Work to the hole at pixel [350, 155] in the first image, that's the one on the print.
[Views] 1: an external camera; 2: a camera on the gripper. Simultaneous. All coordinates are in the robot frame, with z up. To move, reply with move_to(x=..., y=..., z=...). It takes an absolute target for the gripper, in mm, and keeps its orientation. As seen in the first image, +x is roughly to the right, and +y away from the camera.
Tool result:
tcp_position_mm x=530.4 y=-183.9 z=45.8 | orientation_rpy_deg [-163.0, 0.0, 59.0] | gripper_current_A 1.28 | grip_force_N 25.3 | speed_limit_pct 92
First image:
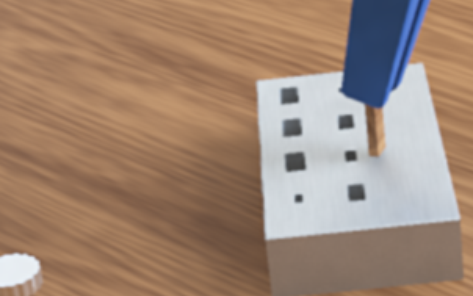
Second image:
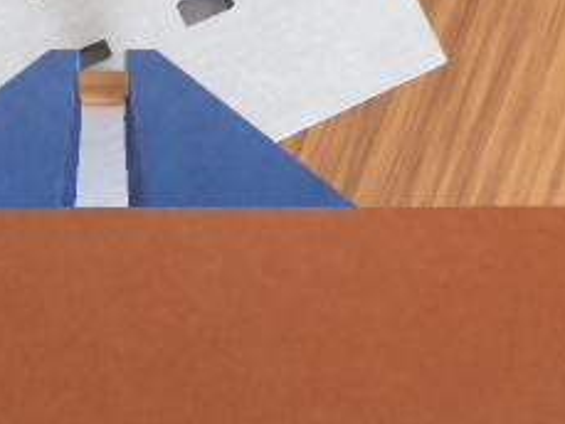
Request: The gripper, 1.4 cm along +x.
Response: move_to(x=544.4, y=-183.9, z=45.8)
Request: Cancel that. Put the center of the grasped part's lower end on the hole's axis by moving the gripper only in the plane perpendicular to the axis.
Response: move_to(x=521.8, y=-181.5, z=45.8)
